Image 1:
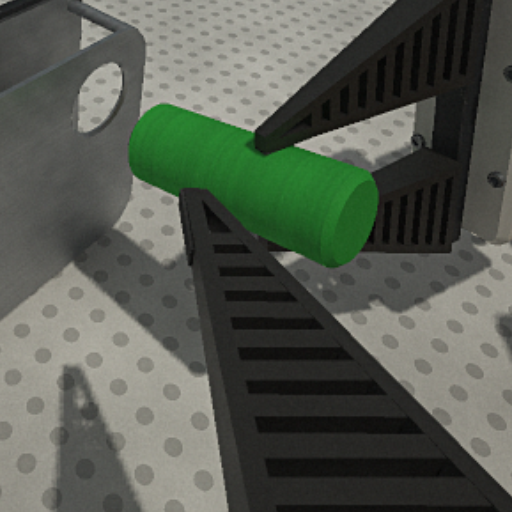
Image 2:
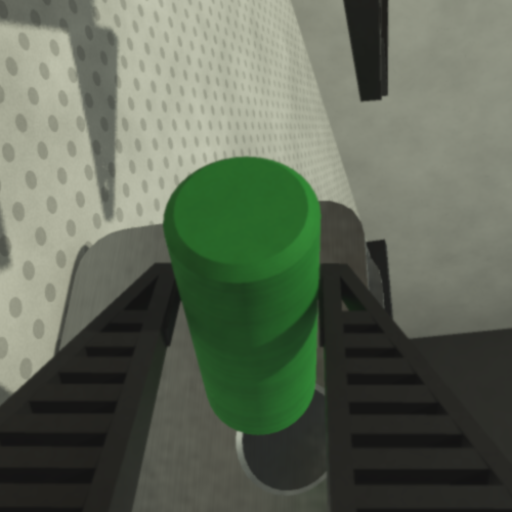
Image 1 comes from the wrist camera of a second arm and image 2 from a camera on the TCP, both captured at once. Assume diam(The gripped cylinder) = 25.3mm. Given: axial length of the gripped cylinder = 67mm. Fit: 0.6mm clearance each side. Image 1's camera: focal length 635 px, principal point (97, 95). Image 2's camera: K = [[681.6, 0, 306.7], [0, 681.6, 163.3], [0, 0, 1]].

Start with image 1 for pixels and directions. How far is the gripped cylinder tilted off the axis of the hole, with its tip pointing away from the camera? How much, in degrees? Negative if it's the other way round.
14

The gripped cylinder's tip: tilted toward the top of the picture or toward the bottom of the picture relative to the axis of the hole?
down

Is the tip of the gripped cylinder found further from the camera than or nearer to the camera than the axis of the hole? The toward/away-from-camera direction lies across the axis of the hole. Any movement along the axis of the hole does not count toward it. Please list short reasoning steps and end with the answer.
Image 1: tip at (152, 140), hole at (101, 99)
Image 2: tip at (261, 382), hole at (289, 434)
Let g be the gap along the axis, d the offset away from image 1's camera, and s the offset downward in image 1
s ≈ 3.1 mm
In image 1 it looks 20.3 mm out along the axis: 0.86 g + 0.52 d = 20.3
In image 2 it looks -3.8 mm across the axis (down is positive): 1.0 d - 0.01 s = -3.8
Solving: g = 25.9 mm, d = -3.8 mm
=> nearer
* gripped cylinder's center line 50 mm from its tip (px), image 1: (294, 197)
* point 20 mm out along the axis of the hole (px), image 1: (147, 126)
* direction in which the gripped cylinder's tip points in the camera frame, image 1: [-0.66, -0.24, 0.71]
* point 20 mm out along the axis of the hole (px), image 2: (266, 411)
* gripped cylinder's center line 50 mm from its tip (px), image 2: (247, 265)
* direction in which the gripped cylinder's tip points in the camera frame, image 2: [0.00, 0.66, 0.75]
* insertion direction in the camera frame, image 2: [0.25, 0.57, 0.78]
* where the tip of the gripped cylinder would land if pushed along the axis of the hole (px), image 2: (291, 414)
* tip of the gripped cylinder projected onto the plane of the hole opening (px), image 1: (91, 104)
